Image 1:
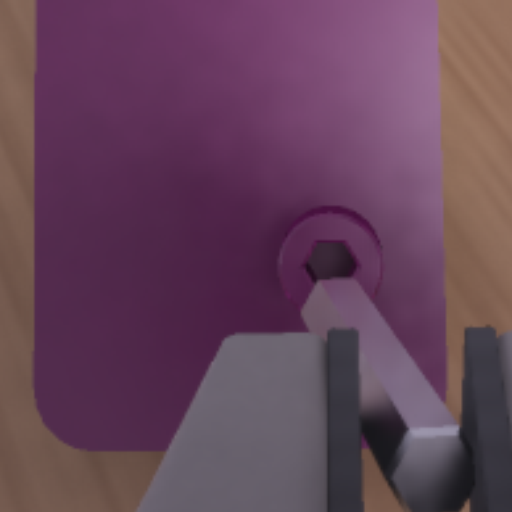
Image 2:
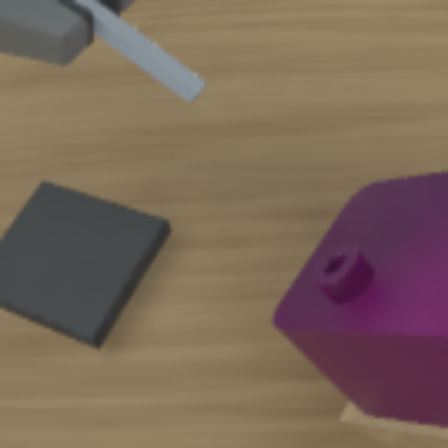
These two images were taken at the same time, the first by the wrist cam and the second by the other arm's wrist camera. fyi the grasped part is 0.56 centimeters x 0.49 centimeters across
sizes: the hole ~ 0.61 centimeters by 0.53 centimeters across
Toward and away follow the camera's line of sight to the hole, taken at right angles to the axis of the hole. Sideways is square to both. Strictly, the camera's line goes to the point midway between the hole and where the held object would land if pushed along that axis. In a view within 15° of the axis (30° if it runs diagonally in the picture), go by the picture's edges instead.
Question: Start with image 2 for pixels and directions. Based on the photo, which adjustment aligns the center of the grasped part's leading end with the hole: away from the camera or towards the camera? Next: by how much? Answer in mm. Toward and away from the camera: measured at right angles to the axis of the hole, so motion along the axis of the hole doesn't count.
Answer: Away, 5.1 mm

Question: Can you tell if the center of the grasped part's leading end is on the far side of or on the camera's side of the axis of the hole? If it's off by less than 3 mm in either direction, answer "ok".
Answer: Camera's side

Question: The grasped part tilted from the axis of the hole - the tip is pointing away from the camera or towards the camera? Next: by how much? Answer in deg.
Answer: Away, 1 degree

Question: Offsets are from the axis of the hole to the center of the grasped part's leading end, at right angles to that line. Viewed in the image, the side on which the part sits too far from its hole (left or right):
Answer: Right

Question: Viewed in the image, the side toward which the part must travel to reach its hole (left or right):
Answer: Left

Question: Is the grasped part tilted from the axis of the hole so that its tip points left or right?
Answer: Right

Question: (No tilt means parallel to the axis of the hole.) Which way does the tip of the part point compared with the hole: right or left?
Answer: Right

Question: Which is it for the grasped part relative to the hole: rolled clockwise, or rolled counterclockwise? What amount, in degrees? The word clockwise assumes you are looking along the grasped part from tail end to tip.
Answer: Clockwise, 1 degree

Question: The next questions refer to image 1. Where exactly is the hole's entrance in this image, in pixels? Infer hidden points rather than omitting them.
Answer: (330, 267)

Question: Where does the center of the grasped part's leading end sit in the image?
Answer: (335, 309)

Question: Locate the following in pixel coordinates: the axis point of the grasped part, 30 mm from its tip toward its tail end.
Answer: (435, 474)

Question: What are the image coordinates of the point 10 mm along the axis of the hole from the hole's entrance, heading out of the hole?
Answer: (330, 284)

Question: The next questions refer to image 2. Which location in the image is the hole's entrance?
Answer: (334, 263)

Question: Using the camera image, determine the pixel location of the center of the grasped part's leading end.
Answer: (198, 92)

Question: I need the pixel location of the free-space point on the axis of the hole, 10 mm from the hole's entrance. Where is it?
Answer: (306, 233)

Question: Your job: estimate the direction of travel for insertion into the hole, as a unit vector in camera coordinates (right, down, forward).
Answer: [0.56, 0.63, 0.54]

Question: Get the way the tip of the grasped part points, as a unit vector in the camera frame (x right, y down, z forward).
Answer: [0.70, 0.48, 0.53]

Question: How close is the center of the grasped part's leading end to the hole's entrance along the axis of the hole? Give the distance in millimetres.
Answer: 49.7 mm

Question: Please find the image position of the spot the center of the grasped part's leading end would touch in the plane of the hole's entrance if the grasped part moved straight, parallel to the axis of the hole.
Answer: (349, 265)

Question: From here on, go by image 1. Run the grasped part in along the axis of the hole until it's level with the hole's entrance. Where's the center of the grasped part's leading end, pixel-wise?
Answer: (337, 217)

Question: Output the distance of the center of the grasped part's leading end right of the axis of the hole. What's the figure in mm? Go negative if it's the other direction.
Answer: 0.7

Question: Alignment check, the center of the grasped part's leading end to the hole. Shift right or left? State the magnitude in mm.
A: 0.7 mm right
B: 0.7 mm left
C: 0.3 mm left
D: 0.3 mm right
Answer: B

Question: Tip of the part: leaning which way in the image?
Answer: Left

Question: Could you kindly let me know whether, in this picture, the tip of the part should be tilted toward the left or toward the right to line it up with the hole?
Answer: The tip should be tilted toward the right.
